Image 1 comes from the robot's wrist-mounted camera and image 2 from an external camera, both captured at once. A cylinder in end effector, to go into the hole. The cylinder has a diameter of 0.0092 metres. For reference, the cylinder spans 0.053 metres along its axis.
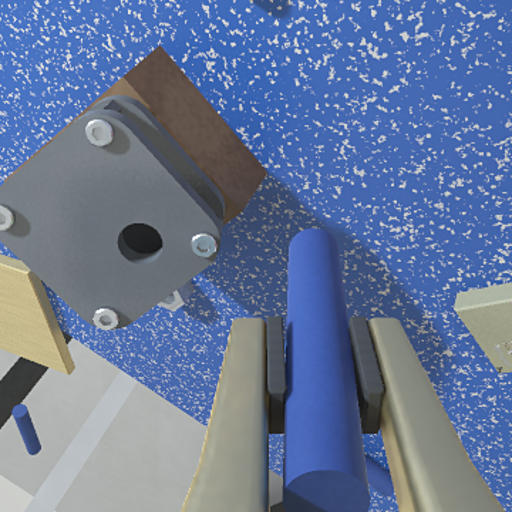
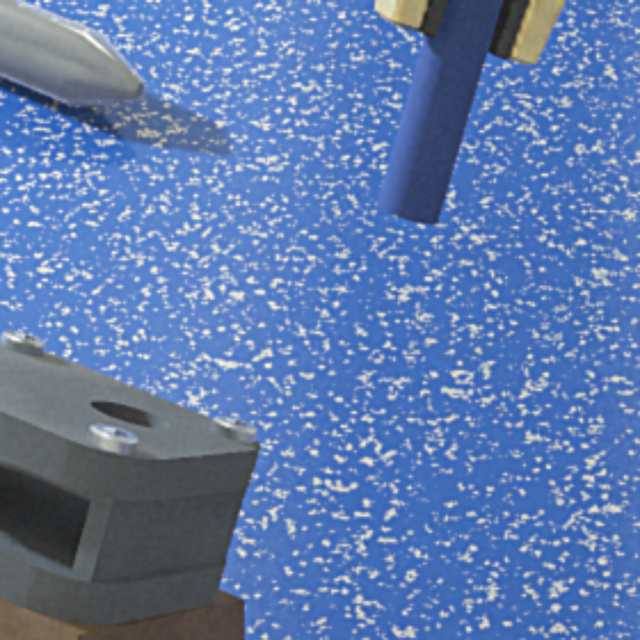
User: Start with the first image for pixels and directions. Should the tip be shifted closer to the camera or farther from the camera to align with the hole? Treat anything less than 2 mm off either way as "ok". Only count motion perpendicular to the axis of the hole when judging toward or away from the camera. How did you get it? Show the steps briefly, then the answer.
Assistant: The first image: tip at (313, 250), hole at (140, 243)
The second image: tip at (407, 214), hole at (129, 414)
Let g be the gap along the axis, d the offset away from the first image's camera, and s the offset to the right in the first image
s ≈ 36.4 mm
In the first image it looks -10.8 mm out along the axis: 0.46 g + 0.86 d - 0.23 s = -10.8
In the second image it looks 39.2 mm out along the axis: 0.98 g - 0.19 d + 0.04 s = 39.2
Solving: g = 34.4 mm, d = -21.2 mm
=> farther
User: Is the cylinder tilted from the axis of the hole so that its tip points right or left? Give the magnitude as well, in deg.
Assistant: 3° right
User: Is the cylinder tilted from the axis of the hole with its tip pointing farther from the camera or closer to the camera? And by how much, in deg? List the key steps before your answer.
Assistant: If it were straight, the cylinder would be seen about 26° from end-on
It's seen about 30° from end-on
Its rear end leans 30 - 26 = 4° farther from the camera, so its tip points closer to the camera
=> 4° closer
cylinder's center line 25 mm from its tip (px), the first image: (317, 334)
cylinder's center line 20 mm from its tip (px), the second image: (446, 79)
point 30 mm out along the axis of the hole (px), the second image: (189, 202)
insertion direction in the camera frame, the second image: [-0.30, 0.92, 0.26]
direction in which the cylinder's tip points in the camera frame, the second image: [-0.27, 0.90, 0.35]
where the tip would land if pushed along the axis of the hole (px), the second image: (339, 436)
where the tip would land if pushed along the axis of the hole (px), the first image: (301, 187)
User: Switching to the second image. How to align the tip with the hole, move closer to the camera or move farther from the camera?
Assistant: closer
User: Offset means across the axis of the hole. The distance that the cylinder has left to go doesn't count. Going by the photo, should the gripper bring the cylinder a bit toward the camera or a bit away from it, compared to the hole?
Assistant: A bit toward the camera, 30.0 mm.
